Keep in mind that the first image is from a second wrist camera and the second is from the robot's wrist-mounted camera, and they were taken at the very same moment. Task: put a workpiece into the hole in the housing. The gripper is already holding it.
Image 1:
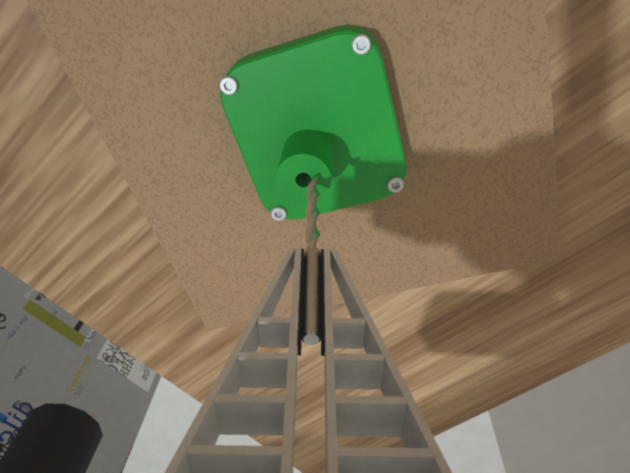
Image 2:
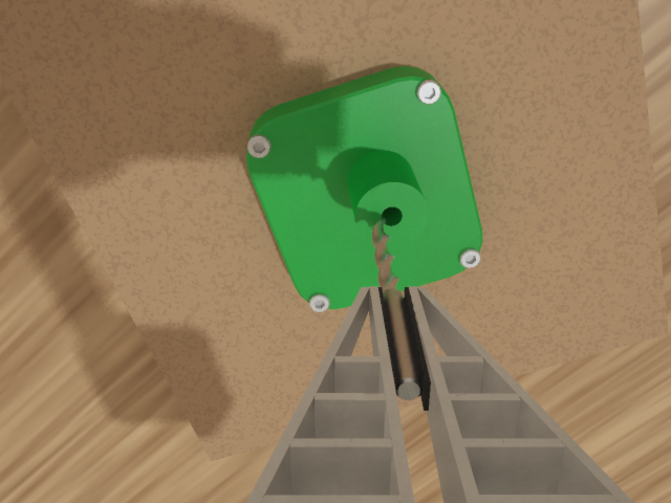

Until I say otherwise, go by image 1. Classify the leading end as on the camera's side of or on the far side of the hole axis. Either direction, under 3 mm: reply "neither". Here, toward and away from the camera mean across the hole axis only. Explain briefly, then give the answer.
Image 1: leading end at (313, 180), hole at (303, 180)
Image 2: leading end at (378, 224), hole at (391, 216)
Let g be the gap along the axis, d the offset away from image 1's camera, and s the offset to the right in image 1
s ≈ 3.3 mm
In image 1 it looks -0.3 mm out along the axis: 0.44 g + 0.9 d - 0.02 s = -0.3
In image 2 it looks 1.0 mm out along the axis: 0.45 g - 0.81 d - 0.38 s = 1.0
Solving: g = 2.4 mm, d = -1.4 mm
=> neither

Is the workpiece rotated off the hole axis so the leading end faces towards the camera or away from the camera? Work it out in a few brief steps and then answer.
If it were straight, the workpiece would be seen about 26° from end-on
It's seen about 30° from end-on
Its back end leans 30 - 26 = 4° away from the camera, so its leading end points towards the camera
=> Towards

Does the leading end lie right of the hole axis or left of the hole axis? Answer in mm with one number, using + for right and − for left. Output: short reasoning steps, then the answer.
Leading end at (313, 180), hole at (303, 180)
Gap along the axis ≈ 2.3 mm
Pushed straight in, it lands at (313, 177)
Its miss has a component of 10.1 px right
Scale that way ≈ 3.08 px/mm
Offset = 10.1 / 3.08 = 3.3 mm
=> +3.3

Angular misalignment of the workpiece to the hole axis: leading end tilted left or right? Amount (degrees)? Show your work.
Leading end at (313, 180)
50 mm back along its center line: (312, 284)
If it were straight, that would be at (301, 272)
The difference has a component of 12.0 px right
At about 4.17 px/mm, that's 12.0 / 4.17 = 2.9 mm
Its back end leans asin(2.9 / 50) = 3° that way, so its leading end points left
=> 3° left
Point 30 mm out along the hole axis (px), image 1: (295, 227)
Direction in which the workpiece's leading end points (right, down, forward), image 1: [0.01, -0.60, 0.80]
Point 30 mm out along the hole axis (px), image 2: (410, 278)
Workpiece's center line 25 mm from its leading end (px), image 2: (386, 269)
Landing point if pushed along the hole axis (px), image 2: (377, 220)
